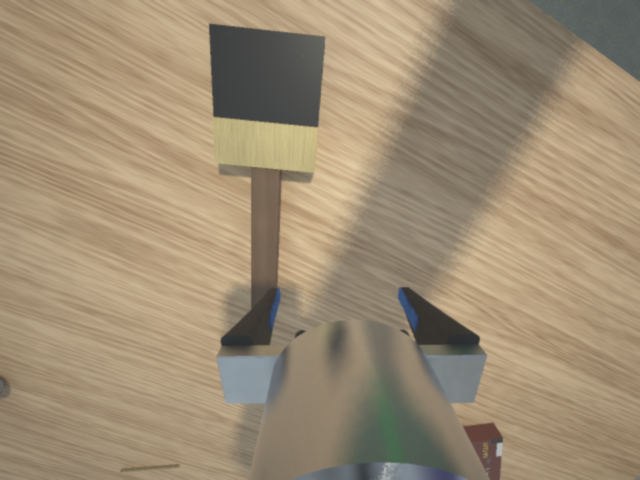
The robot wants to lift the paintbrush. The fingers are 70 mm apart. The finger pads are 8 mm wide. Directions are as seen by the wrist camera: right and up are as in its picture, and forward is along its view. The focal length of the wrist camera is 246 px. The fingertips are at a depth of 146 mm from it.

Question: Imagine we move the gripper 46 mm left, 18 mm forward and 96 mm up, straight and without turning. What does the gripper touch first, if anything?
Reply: The paintbrush
